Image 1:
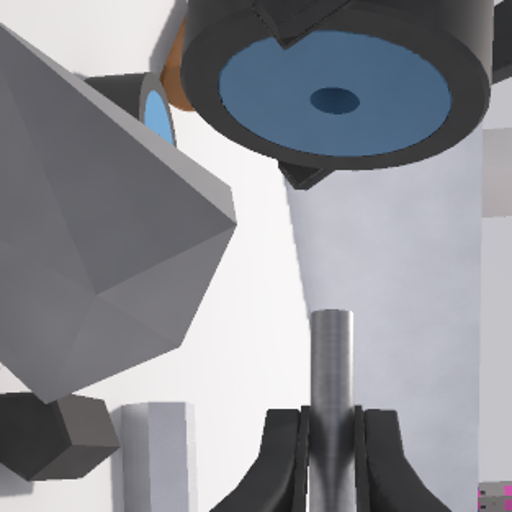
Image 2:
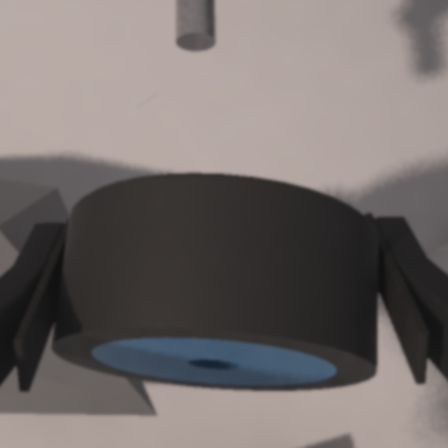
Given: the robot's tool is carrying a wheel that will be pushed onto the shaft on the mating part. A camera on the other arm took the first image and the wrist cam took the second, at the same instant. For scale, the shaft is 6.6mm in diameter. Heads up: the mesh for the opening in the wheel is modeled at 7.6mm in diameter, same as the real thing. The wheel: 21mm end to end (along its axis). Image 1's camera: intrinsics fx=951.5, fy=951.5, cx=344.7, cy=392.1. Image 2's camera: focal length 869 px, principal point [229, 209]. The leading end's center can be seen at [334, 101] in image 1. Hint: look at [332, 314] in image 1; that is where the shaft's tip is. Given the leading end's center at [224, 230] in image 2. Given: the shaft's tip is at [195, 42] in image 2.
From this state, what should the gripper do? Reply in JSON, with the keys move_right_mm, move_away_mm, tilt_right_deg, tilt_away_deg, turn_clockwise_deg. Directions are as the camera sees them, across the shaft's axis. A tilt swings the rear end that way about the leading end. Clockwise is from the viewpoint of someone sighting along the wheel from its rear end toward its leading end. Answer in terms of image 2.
{"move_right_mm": -4.1, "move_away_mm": 0.2, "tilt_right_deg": 5, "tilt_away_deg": 4, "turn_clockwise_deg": 0}
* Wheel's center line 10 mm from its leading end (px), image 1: [339, 43]
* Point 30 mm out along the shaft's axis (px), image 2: [197, 217]
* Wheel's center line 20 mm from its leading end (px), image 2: [214, 359]
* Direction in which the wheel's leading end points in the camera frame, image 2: [0.07, -0.94, 0.35]
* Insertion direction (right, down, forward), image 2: [-0.02, -0.96, 0.29]
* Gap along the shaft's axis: 32 mm
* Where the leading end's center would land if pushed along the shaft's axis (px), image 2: [220, 41]
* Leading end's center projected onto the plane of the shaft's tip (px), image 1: [333, 308]
